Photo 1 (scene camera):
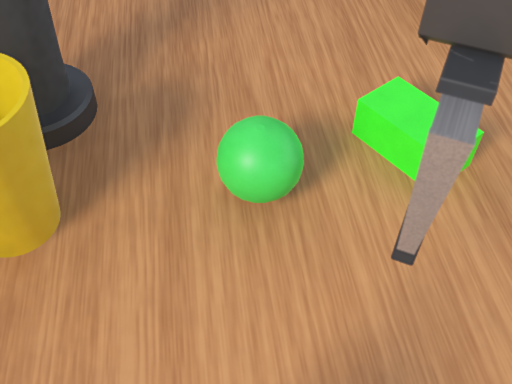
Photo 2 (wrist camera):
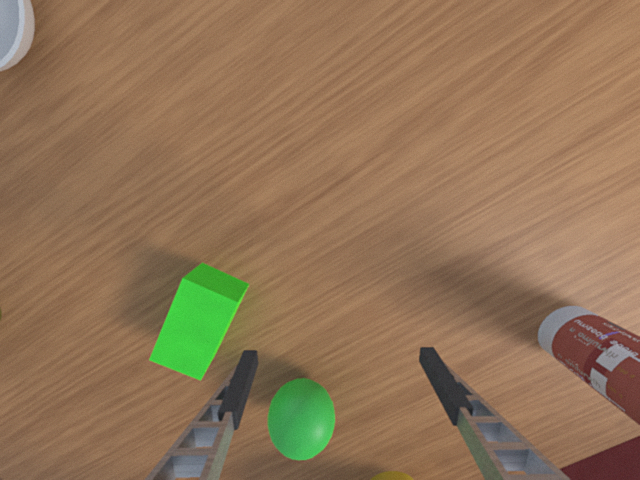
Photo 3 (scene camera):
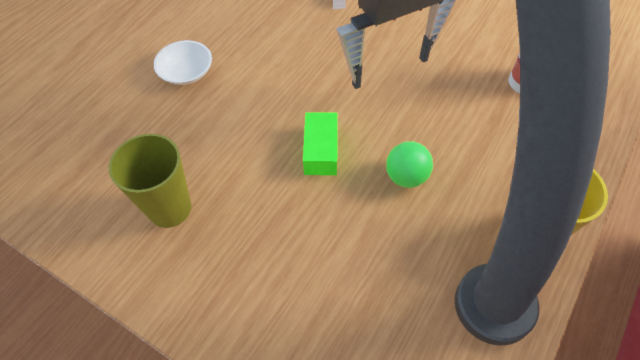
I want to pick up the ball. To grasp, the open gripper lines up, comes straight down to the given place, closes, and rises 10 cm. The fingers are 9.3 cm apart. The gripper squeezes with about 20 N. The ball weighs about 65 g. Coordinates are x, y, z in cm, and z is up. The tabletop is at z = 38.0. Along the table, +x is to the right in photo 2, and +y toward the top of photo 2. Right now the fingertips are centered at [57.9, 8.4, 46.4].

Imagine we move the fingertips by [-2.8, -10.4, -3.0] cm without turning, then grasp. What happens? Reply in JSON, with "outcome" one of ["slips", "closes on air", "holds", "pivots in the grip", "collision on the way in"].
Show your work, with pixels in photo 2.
Open fingertips: [238, 443] and [356, 440]
Their height above the table: 5.4 cm
Way in: clear.
The fingers overlap it by 0.5 cm from their tips.
They meet a corner or a slope.
That's too steep for friction to hold.
Answer: {"outcome": "slips"}

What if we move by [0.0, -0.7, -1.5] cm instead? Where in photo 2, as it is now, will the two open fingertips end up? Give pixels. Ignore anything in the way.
[263, 350] and [409, 347]

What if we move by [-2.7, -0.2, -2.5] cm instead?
[226, 334] and [364, 331]
